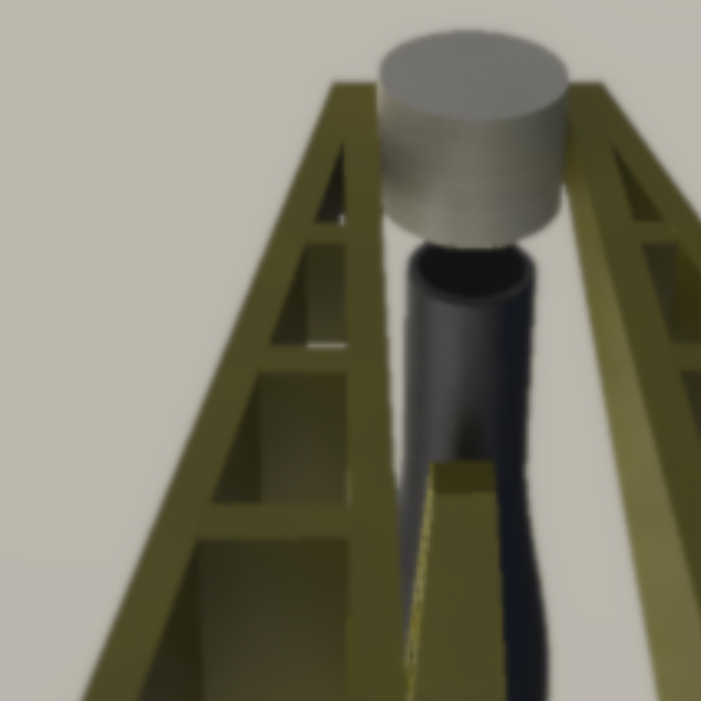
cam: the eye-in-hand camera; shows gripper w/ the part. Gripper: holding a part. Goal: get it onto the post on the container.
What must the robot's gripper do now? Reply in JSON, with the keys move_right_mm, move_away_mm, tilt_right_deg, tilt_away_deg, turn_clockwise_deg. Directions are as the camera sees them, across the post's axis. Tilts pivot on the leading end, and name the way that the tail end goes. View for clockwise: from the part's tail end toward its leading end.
{"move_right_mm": 0.4, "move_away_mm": 0.2, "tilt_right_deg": 0, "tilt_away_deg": 0, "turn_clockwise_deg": 0}
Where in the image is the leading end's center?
(469, 198)
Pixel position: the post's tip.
(471, 266)
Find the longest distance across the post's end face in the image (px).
132
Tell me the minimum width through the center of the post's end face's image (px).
74
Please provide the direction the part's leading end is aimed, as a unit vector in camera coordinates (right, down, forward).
[-0.01, 0.90, 0.43]
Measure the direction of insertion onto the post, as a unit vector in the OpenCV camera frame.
[-0.01, 0.90, 0.43]
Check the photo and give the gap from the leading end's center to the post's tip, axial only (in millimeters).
7.2
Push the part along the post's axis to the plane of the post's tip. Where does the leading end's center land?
(466, 267)
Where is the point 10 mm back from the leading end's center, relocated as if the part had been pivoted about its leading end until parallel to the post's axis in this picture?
(472, 99)
